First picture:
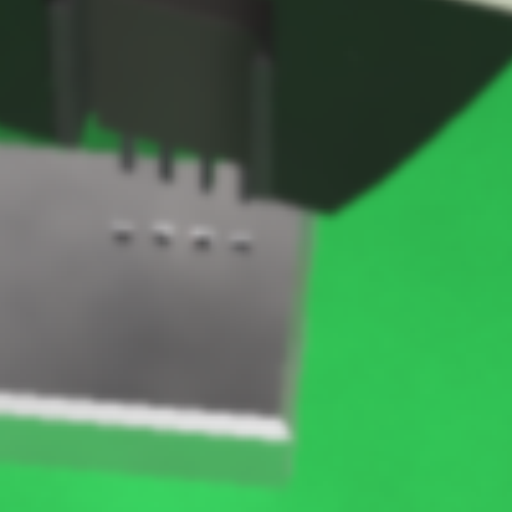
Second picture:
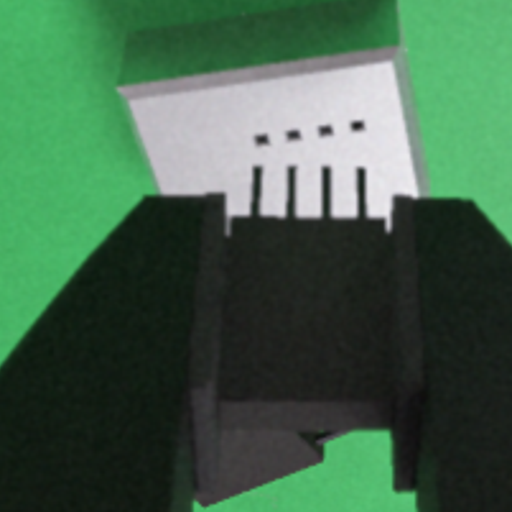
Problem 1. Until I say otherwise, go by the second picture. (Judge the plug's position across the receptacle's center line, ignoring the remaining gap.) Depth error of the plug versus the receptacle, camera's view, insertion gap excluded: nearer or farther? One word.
nearer
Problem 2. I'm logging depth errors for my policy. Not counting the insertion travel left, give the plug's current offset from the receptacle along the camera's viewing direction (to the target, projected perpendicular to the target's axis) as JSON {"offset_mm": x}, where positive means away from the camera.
{"offset_mm": -1.5}
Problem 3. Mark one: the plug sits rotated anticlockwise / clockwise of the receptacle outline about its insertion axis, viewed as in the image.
clockwise
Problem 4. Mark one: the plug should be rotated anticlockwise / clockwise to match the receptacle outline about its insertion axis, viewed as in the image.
anticlockwise
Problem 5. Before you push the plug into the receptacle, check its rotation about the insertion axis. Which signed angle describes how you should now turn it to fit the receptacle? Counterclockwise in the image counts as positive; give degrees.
+12°
